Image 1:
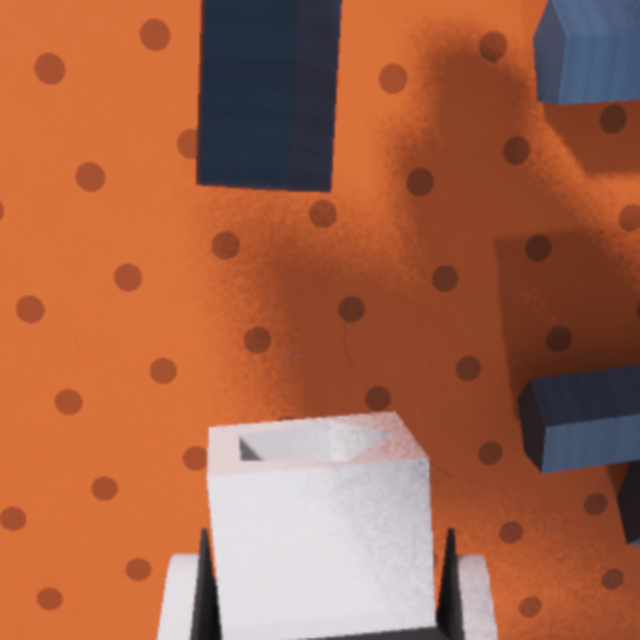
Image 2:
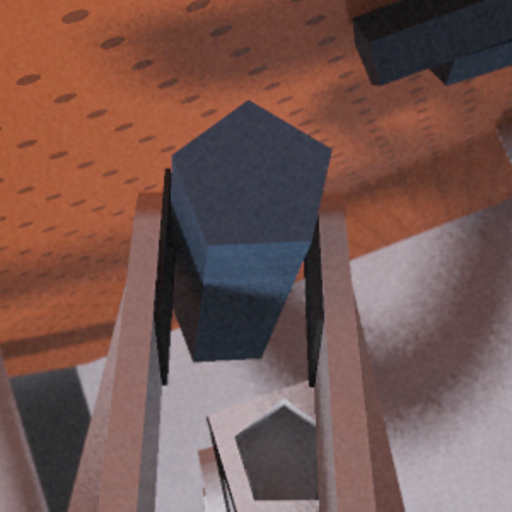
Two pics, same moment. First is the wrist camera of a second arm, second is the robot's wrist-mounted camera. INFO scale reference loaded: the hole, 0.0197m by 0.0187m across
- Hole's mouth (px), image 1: [310, 441]
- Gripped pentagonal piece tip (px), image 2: [224, 313]
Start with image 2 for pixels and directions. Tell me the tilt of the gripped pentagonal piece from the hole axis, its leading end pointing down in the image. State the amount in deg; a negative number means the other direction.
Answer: +4.7
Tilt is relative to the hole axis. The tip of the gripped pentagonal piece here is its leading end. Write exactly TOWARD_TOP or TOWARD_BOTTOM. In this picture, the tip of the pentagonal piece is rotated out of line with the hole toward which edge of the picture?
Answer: TOWARD_BOTTOM
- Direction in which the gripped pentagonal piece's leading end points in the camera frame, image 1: [-0.06, 0.98, 0.21]
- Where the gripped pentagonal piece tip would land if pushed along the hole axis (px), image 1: [274, 401]
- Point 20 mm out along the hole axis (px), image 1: [298, 271]
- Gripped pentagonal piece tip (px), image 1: [257, 188]
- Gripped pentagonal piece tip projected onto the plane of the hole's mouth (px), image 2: [231, 337]
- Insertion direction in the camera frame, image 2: [0.03, 0.37, 0.93]
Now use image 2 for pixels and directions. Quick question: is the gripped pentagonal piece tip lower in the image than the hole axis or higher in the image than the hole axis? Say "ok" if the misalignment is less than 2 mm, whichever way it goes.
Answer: Higher
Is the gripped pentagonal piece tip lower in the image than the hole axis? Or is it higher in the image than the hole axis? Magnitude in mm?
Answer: 21.9 mm higher
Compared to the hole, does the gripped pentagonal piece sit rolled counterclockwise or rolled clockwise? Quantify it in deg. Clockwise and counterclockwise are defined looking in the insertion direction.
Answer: 3.6° counterclockwise
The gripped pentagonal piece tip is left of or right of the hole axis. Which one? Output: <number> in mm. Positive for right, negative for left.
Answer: -10.4
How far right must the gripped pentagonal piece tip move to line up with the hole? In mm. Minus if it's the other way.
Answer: +10.4
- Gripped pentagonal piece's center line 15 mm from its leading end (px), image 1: [262, 69]
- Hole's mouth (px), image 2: [285, 453]
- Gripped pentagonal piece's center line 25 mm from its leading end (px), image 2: [233, 272]
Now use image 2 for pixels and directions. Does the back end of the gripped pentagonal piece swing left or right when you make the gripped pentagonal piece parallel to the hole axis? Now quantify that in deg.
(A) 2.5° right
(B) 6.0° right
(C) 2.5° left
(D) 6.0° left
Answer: D
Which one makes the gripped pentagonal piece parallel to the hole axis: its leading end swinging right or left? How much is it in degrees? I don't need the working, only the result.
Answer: 6.0° right
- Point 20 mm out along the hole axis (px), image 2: [286, 449]
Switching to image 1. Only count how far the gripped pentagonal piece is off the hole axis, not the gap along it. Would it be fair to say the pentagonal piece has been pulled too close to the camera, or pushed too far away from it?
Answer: pushed
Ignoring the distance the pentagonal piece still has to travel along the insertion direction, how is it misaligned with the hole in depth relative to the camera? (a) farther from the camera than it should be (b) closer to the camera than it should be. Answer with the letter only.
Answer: a
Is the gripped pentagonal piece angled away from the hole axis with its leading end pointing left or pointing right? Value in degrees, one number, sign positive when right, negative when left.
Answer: -7.1
